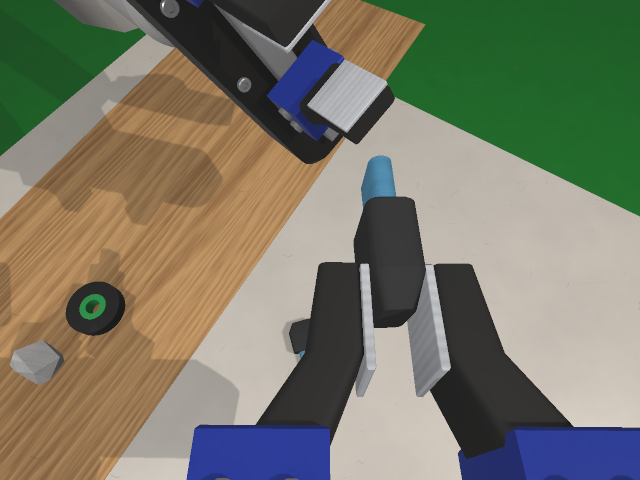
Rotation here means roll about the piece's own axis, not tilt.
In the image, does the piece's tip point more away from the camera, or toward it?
Away

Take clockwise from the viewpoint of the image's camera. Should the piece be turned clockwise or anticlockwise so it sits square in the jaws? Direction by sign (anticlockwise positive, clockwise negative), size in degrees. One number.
3

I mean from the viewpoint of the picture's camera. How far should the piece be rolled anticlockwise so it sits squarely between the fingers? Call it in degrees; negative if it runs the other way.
3

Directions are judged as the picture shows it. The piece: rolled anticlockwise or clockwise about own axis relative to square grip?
Clockwise
